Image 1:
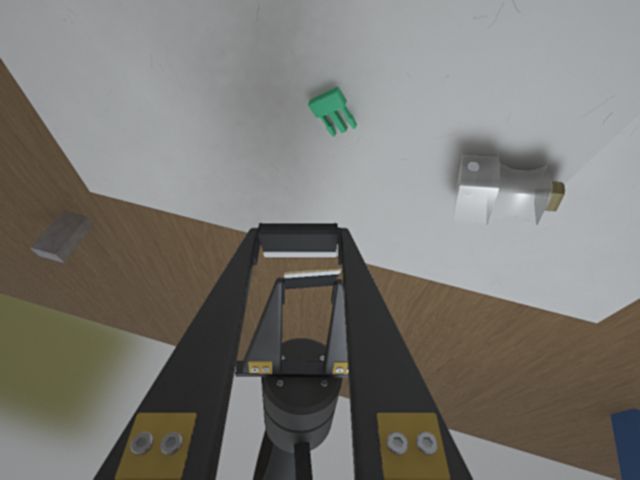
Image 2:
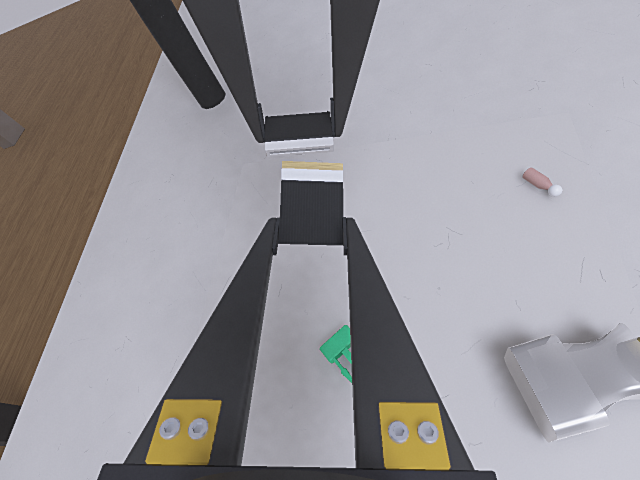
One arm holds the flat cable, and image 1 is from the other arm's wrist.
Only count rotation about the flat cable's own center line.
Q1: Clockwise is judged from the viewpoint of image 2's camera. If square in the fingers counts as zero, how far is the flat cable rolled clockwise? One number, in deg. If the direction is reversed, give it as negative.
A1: 6
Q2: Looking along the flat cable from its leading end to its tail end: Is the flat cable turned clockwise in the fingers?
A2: no
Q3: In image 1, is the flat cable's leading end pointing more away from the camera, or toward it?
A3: toward
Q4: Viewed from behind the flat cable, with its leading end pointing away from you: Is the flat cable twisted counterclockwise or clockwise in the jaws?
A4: clockwise
